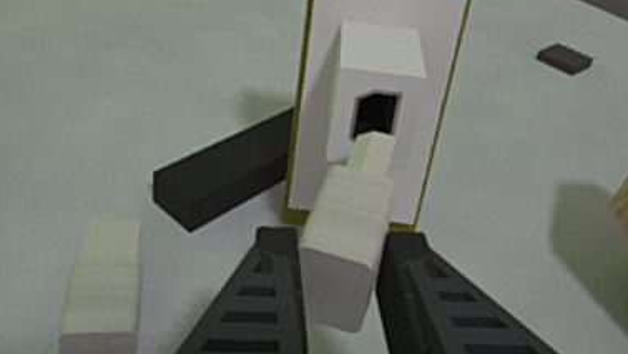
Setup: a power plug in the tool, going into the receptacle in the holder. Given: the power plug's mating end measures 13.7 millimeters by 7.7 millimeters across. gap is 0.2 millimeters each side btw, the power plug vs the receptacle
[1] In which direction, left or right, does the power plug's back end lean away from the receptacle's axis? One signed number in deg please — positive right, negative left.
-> -12
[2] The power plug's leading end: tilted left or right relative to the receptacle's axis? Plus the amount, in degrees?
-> 12° right
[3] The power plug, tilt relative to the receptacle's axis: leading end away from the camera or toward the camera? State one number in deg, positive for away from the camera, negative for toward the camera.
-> 1
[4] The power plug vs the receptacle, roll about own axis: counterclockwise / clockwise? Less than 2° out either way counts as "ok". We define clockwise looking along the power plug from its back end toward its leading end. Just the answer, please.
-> ok
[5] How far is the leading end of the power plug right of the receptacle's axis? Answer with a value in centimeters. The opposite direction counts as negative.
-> -0.1
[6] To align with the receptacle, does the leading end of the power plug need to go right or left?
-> Right
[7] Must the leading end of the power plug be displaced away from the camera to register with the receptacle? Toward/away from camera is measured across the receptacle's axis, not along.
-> No
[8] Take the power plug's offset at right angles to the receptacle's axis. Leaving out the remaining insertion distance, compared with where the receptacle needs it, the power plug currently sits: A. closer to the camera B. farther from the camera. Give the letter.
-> B
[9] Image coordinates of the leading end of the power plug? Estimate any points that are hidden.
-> (372, 158)
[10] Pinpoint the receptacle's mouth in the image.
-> (374, 120)
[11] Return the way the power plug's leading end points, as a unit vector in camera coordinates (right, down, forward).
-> [0.29, -0.44, 0.85]
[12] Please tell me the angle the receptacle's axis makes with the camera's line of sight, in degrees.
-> 32
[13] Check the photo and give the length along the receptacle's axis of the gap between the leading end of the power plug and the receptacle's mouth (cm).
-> 0.9
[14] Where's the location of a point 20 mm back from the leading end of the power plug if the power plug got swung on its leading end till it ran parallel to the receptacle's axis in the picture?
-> (375, 223)
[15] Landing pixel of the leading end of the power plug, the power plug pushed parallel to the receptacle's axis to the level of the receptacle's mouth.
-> (371, 135)
